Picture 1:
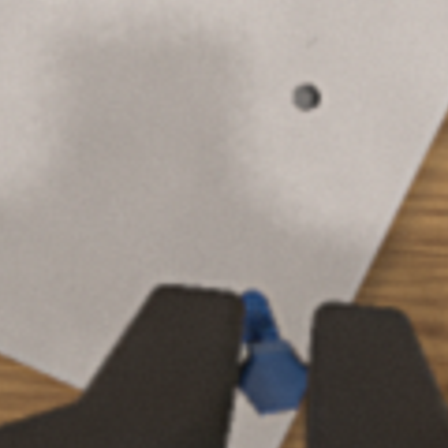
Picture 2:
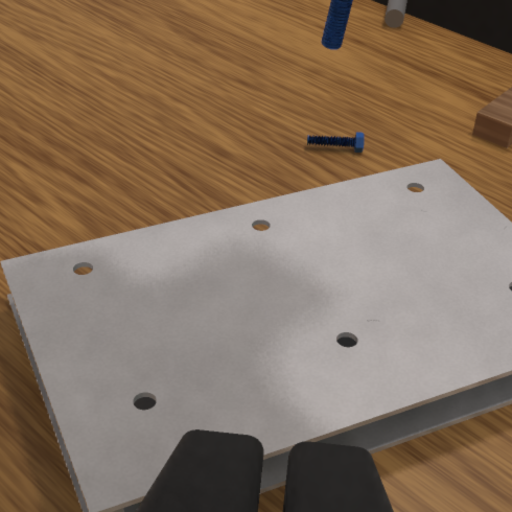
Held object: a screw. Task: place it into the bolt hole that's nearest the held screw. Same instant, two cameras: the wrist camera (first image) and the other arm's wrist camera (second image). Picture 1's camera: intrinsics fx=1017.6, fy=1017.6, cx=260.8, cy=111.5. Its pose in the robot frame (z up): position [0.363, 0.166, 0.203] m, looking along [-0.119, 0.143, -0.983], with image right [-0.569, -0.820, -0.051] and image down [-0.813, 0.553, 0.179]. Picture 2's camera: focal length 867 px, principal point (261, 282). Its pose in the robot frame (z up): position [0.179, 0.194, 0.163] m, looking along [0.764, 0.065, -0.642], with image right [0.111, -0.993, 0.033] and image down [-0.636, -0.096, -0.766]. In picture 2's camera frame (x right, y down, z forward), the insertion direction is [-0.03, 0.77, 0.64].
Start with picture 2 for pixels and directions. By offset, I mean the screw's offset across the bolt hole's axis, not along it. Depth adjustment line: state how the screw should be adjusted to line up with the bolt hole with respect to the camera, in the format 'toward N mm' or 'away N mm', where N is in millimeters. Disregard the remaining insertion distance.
away 5.7 mm
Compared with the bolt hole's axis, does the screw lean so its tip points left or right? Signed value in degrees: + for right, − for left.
-8
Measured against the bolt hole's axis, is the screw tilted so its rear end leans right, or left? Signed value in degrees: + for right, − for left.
+8
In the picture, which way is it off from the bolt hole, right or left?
left
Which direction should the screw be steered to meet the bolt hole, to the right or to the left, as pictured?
It should be steered to the right.
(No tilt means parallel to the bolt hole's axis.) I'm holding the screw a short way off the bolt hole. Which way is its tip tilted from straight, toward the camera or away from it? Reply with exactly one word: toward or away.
away
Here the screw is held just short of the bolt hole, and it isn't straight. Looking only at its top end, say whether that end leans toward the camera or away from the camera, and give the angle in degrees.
Toward the camera, 6°
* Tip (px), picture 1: (251, 305)
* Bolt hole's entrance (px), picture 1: (306, 97)
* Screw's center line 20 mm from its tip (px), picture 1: (275, 384)
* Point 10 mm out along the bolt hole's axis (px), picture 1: (306, 106)
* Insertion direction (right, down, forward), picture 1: [0.05, -0.18, 0.98]
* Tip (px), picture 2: (331, 44)
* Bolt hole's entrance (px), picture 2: (347, 339)
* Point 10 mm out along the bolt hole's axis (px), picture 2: (351, 309)
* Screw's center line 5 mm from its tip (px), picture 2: (337, 20)
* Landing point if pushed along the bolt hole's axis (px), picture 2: (303, 350)
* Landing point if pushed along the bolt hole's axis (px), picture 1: (277, 151)
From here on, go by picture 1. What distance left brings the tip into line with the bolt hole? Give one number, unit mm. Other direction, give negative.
-5.5
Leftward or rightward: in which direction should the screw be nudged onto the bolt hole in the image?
Rightward
